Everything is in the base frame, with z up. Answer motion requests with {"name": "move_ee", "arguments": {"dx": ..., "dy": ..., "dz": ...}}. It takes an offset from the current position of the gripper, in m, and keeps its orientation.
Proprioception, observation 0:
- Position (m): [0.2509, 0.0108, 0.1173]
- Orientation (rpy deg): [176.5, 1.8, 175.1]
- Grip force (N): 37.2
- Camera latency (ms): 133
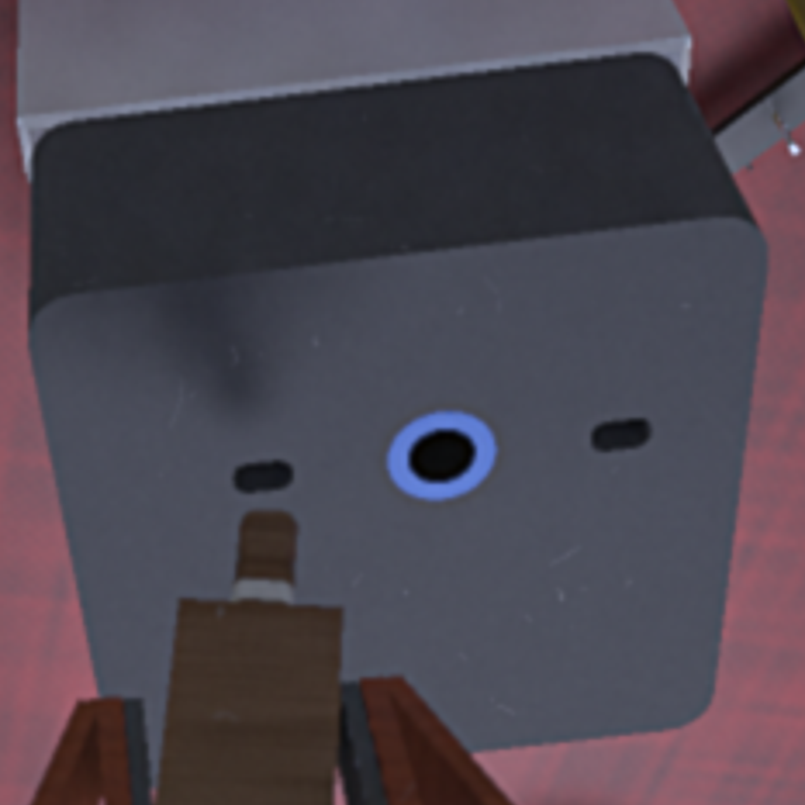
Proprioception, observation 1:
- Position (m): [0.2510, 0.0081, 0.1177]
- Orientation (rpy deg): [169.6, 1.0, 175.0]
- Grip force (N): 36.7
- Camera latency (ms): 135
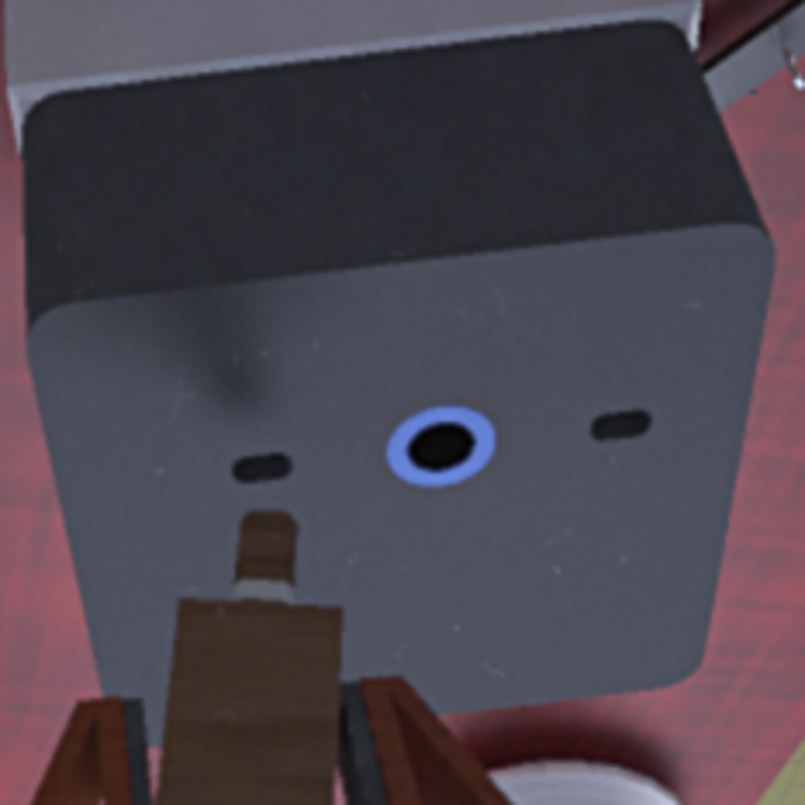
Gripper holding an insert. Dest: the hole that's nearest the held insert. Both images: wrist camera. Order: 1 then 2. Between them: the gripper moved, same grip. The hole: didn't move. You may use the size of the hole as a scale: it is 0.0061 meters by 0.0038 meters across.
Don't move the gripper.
{"name": "move_ee", "arguments": {"dx": 0.0000, "dy": 0.0000, "dz": 0.0000}}
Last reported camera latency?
135 ms
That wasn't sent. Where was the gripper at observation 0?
[0.2509, 0.0108, 0.1173]
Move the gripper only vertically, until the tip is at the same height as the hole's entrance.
{"name": "move_ee", "arguments": {"dx": 0.0000, "dy": 0.0000, "dz": -0.0083}}
